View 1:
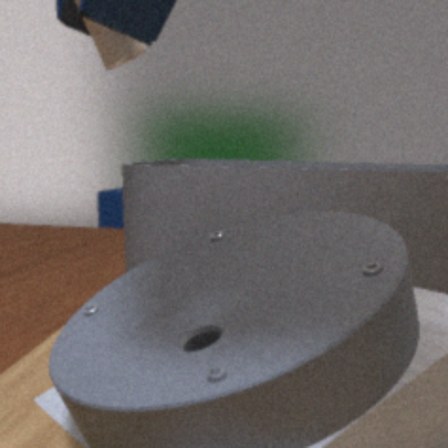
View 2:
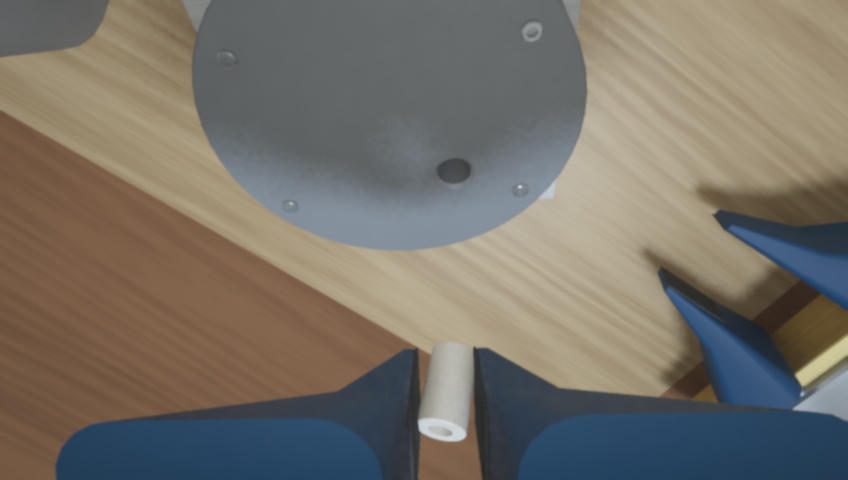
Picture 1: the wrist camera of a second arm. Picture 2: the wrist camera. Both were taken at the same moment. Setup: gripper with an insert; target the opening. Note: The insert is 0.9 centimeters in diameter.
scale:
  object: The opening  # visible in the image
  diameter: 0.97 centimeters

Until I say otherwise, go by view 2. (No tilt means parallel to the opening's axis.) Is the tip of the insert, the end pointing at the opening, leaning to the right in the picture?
Yes
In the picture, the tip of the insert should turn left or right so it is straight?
left
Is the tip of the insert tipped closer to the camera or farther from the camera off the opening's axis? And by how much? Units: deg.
Farther, 1 deg
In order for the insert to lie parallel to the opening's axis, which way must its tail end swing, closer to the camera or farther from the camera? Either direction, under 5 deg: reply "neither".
neither
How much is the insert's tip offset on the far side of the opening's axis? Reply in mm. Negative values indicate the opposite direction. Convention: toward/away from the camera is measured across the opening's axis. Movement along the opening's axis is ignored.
-8.0
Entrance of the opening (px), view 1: (200, 338)
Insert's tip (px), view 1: (126, 59)
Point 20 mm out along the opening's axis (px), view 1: (171, 264)
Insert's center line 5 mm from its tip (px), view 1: (114, 33)
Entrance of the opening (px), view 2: (454, 174)
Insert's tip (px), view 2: (455, 354)
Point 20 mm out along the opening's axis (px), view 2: (457, 225)
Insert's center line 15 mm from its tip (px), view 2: (440, 430)
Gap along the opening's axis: 60.9 mm
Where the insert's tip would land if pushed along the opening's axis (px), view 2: (446, 152)
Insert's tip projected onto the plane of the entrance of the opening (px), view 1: (221, 320)
